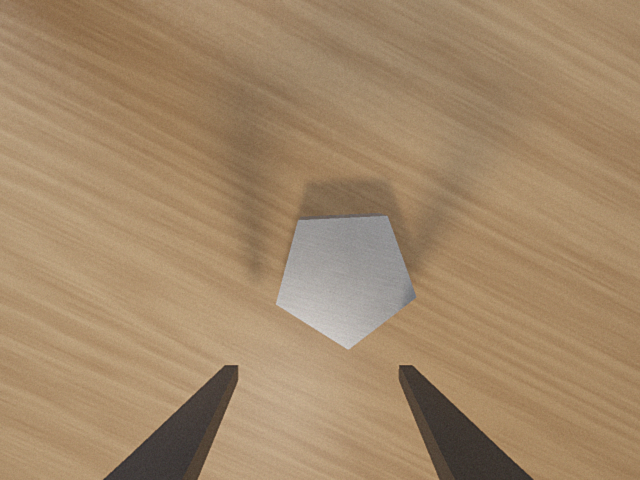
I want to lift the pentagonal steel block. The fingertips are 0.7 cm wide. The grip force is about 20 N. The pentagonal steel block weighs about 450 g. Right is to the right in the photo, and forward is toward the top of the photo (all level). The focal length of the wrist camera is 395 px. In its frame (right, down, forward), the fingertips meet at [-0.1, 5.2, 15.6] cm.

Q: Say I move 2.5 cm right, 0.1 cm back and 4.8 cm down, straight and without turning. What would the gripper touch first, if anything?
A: The table

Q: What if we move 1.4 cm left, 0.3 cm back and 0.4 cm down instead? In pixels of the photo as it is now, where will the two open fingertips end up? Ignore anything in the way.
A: [207, 375] and [363, 375]

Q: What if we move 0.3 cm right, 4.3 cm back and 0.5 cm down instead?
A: [250, 464] and [401, 464]
